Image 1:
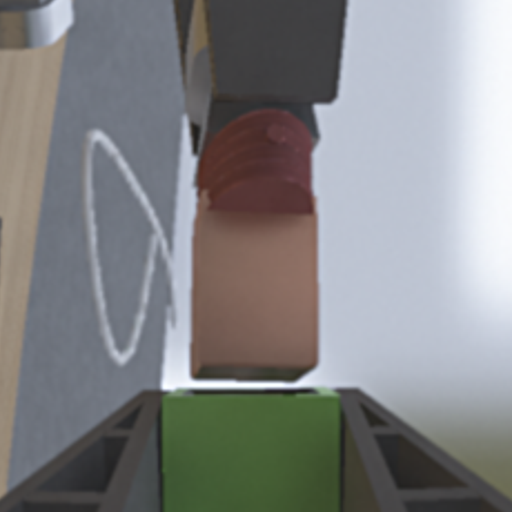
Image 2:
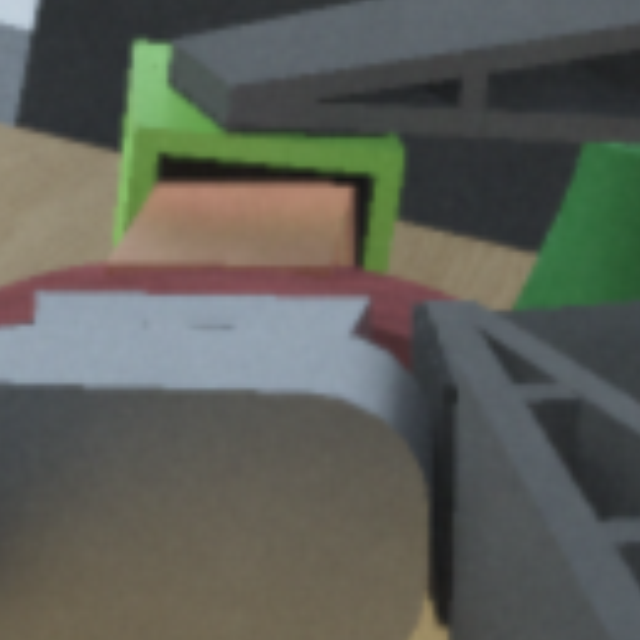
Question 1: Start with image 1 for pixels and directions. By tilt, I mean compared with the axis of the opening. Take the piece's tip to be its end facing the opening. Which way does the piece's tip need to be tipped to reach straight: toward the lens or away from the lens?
Away from the lens, by 10°.
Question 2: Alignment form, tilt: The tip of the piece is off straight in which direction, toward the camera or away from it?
The tip is off straight by 10° toward the camera.
